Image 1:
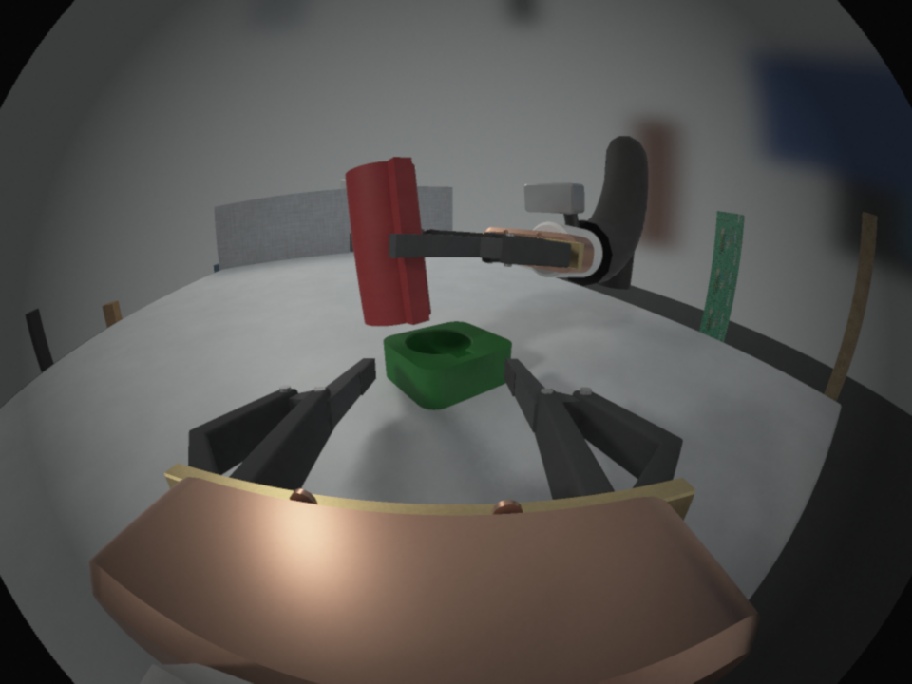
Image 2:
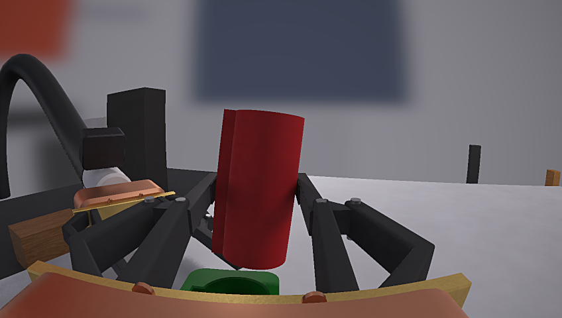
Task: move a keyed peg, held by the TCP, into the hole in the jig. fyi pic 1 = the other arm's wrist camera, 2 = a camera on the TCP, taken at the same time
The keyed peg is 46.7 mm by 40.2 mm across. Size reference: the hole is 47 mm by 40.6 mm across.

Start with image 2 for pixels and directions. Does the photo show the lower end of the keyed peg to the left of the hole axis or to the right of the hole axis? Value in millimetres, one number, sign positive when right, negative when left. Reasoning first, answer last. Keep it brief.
Bottom at (254, 254), hole at (233, 295)
Gap along the axis ≈ 16.8 mm
Pushed straight in, it lands at (254, 276)
Its miss has a component of 21.7 px right
Scale that way ≈ 1.61 px/mm
Offset = 21.7 / 1.61 = 13.5 mm
=> 13.5

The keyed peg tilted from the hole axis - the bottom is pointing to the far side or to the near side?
Near side

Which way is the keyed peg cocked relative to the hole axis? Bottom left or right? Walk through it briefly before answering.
Bottom at (254, 254)
50 mm back along its center line: (263, 177)
If it were straight, that would be at (252, 177)
The difference has a component of 10.2 px right
At about 1.7 px/mm, that's 10.2 / 1.7 = 6.0 mm
Its tail end leans asin(6.0 / 50) = 7° that way, so its bottom points left
=> Left

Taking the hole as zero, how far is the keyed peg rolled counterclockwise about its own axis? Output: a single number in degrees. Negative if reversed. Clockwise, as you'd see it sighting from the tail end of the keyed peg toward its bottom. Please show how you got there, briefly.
Across its bottom, its midline runs from (217, 249) to (290, 258)
Matched to the hole, that would run from (218, 249) to (290, 259)
So it's rolled about 2° counterclockwise
=> 2

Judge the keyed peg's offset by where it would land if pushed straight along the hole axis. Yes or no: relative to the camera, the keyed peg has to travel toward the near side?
Yes
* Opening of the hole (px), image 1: (438, 340)
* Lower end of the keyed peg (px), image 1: (397, 316)
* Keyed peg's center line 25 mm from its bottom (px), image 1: (392, 275)
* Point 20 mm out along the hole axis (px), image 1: (438, 309)
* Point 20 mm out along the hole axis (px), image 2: (231, 266)
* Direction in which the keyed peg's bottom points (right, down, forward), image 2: [-0.12, 0.99, 0.08]
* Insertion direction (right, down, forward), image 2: [0.00, 0.99, 0.12]
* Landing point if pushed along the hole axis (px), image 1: (399, 343)

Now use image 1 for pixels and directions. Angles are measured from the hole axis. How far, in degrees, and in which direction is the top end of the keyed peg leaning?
6° to the left

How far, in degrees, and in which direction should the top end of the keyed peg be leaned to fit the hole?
6° to the right
